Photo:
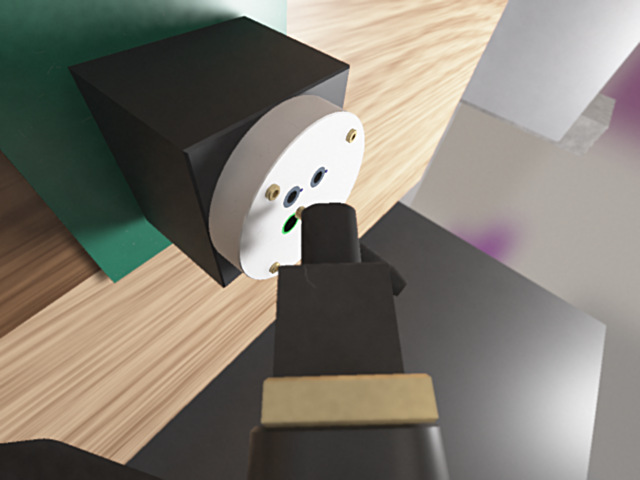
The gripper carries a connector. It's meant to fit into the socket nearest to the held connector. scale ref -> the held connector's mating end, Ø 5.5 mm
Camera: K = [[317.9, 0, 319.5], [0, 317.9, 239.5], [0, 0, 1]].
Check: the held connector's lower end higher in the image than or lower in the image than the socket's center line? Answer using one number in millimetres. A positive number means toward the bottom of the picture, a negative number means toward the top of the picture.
+3
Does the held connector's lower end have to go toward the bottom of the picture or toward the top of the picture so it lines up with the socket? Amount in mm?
3 mm up
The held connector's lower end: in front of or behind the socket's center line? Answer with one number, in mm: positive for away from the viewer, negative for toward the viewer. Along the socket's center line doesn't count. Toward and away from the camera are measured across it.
-3
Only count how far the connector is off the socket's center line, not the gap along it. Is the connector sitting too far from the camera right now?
No
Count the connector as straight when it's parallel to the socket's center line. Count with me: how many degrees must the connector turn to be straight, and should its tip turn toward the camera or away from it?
5.6 degrees, away from the camera.
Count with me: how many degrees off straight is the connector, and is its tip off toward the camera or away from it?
5.6 degrees, toward the camera.
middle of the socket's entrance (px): (291, 197)
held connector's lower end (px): (297, 210)
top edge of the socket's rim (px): (296, 190)
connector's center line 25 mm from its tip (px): (347, 247)
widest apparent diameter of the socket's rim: 15 px
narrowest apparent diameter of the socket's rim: 7 px
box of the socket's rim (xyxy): [286, 190, 296, 203]
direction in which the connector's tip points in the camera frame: [-0.77, -0.60, 0.22]
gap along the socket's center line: 7 mm
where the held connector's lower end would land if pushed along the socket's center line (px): (285, 201)
